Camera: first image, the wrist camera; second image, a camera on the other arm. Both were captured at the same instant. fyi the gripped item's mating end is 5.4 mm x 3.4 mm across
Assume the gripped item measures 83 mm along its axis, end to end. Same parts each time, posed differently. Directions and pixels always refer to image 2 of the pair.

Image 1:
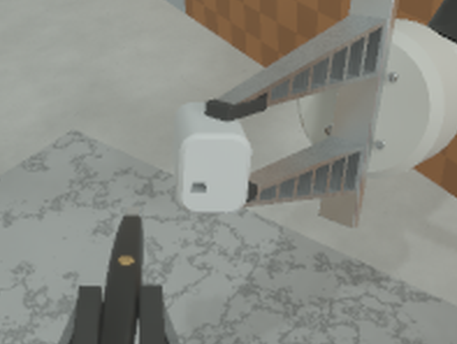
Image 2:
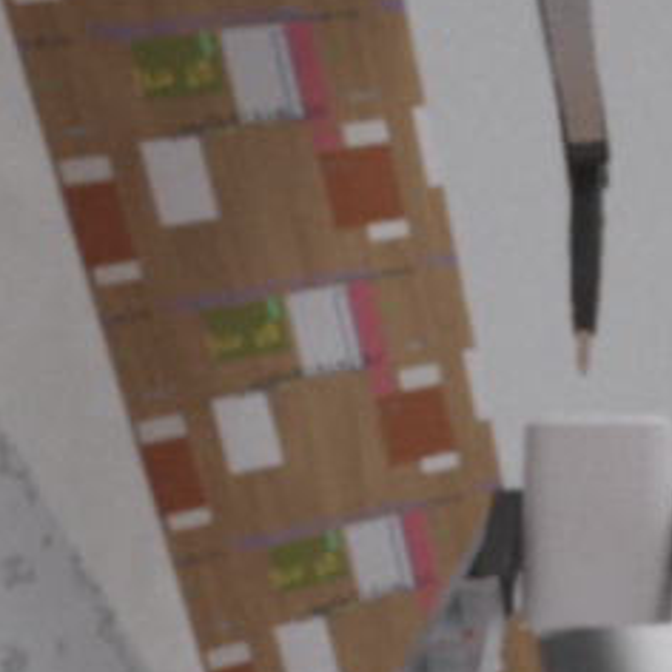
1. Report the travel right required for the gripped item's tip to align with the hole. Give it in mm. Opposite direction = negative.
-0.3
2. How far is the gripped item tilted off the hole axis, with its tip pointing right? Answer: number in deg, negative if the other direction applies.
0
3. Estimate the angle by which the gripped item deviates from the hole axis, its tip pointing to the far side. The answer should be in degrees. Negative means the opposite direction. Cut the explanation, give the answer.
-3
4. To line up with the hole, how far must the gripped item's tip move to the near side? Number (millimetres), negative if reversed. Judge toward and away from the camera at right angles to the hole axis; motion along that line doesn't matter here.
+23.6
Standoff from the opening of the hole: 17.1 mm

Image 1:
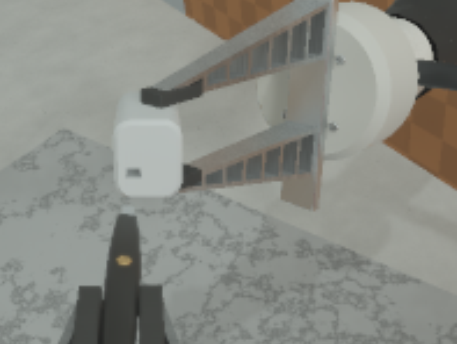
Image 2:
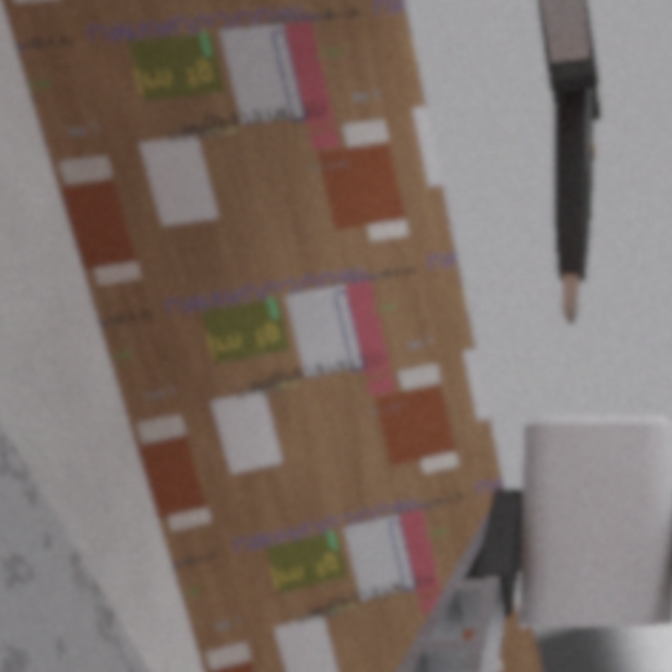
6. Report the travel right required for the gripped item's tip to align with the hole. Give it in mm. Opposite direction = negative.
+2.8
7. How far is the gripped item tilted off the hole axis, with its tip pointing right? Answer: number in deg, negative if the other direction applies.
0
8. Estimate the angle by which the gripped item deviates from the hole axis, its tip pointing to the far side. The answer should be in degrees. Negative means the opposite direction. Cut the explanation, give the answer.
0
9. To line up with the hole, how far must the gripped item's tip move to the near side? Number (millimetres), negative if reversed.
+1.7
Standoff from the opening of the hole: 24.6 mm

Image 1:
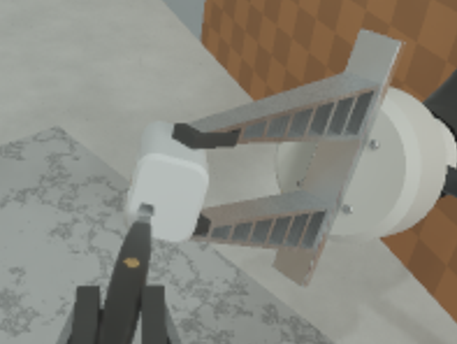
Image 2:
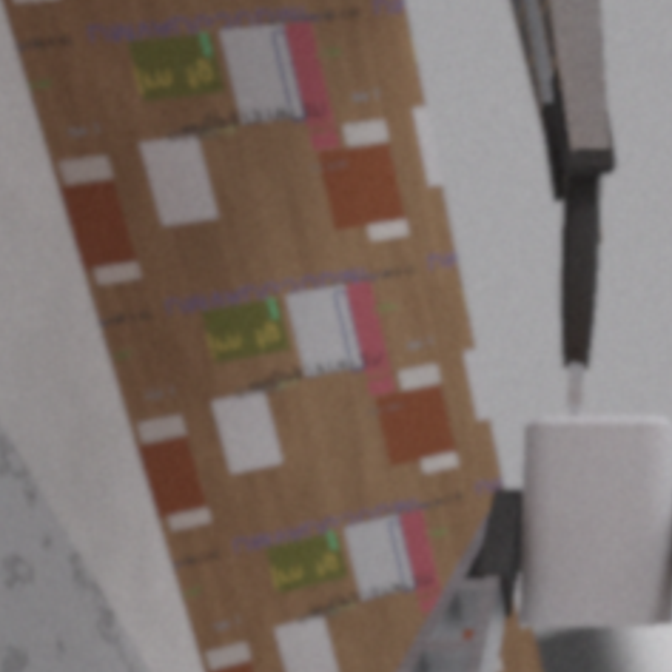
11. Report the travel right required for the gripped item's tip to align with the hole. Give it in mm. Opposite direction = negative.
+1.7
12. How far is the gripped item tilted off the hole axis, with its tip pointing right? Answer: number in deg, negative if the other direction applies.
-1
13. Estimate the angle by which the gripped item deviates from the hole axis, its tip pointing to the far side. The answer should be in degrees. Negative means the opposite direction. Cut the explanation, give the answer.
-3
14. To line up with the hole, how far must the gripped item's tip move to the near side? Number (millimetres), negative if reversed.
+0.2
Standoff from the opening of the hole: 3.1 mm

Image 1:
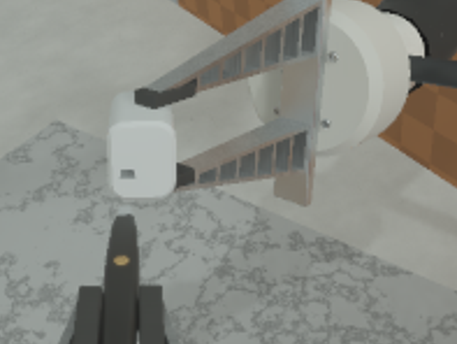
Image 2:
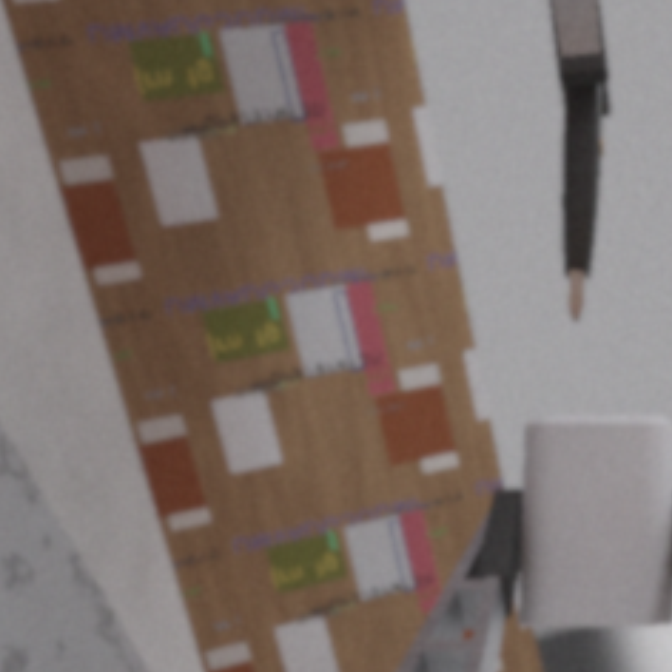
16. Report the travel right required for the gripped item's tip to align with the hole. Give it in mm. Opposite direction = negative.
+1.7
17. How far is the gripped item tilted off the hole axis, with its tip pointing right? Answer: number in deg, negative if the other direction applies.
-1
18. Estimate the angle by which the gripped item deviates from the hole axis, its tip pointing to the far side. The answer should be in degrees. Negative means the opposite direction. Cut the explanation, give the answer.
0
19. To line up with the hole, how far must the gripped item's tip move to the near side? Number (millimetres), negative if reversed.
+0.4
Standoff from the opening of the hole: 25.1 mm

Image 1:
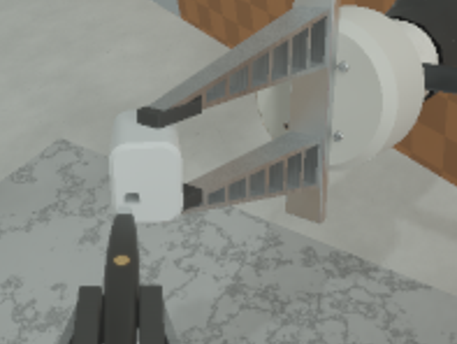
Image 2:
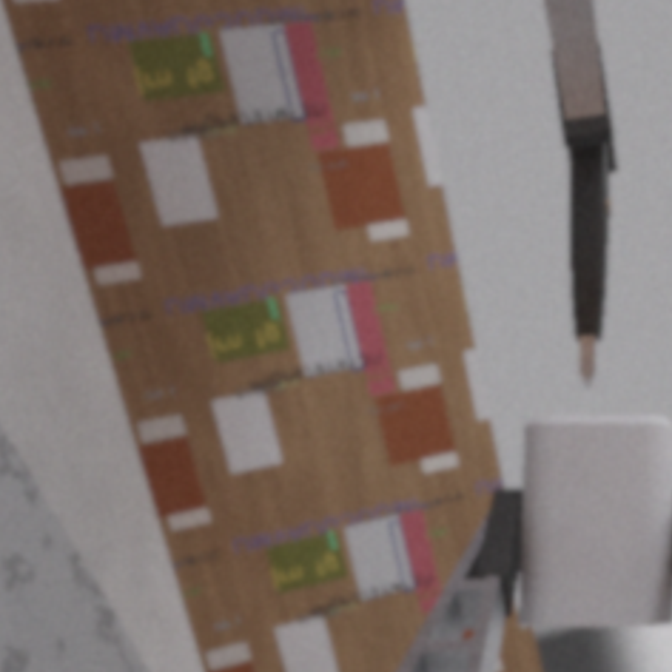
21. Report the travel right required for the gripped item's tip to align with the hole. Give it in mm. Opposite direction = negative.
-1.3
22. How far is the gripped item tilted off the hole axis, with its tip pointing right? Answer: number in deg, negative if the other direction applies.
0
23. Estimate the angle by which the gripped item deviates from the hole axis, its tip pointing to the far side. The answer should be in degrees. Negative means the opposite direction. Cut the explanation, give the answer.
0
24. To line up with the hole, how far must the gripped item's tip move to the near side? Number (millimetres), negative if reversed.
+2.1
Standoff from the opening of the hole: 10.0 mm
